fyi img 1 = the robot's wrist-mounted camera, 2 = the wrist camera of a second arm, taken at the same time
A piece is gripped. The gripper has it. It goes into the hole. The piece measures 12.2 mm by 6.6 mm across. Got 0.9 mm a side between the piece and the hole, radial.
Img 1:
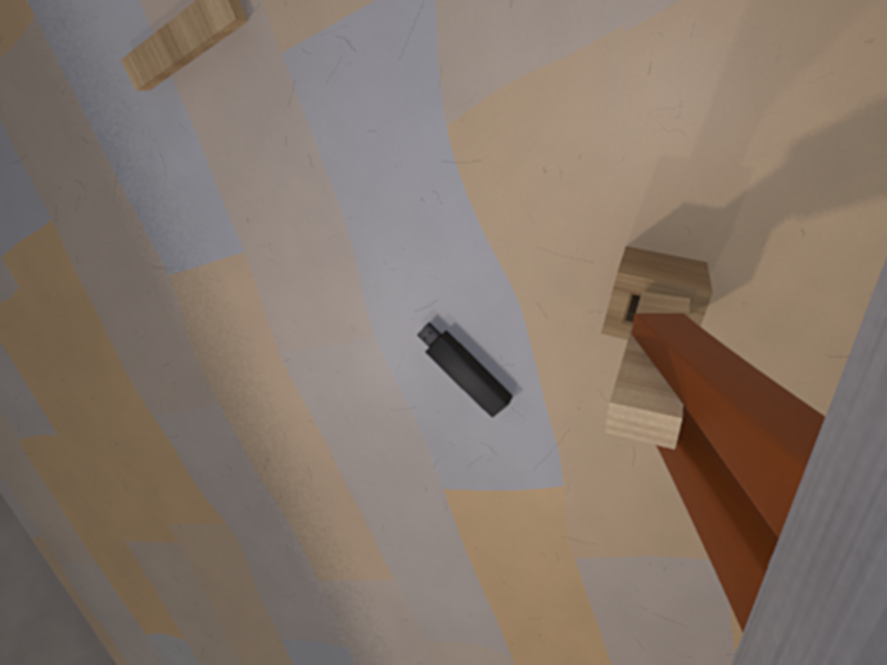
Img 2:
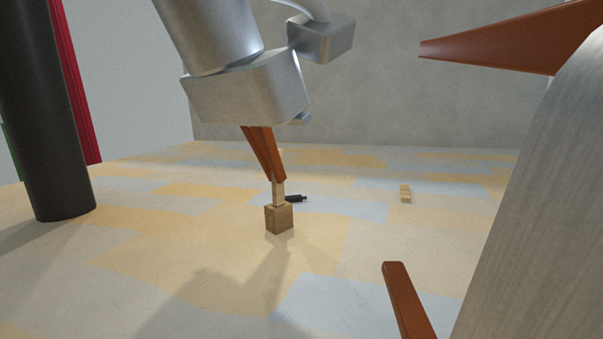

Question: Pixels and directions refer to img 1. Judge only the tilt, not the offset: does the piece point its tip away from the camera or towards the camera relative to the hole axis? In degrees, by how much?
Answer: towards, 1 deg

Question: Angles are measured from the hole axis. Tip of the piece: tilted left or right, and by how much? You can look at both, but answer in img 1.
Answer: Right by 2°

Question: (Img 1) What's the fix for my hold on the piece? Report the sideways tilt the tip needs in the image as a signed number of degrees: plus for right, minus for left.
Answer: -2°

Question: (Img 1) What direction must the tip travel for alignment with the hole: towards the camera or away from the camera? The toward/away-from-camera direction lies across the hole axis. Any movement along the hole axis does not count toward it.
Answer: away

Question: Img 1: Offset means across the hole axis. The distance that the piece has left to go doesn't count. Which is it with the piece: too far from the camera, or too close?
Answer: Too close to the camera, 3.3 mm.

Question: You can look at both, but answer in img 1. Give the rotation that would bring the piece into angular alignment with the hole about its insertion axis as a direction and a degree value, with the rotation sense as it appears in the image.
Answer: clockwise 6 deg

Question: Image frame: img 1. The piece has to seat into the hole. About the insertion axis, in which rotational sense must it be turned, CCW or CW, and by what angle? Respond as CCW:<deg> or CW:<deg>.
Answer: CW:6
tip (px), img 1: [663, 306]
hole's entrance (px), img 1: [653, 314]
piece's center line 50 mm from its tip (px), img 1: [647, 397]
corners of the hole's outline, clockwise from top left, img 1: [632, 294], [684, 306], [675, 333], [624, 321]
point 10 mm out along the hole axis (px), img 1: [652, 327]
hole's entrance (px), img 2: [278, 204]
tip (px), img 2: [278, 204]
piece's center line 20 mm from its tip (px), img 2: [278, 186]
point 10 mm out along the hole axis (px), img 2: [277, 196]
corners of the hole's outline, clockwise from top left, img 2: [270, 205], [280, 201], [285, 203], [275, 207]
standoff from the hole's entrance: 2.0 mm
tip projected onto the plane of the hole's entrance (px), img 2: [279, 205]
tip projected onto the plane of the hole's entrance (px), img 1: [663, 303]

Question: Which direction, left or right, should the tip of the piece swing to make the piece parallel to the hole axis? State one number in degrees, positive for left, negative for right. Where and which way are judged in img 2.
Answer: -1
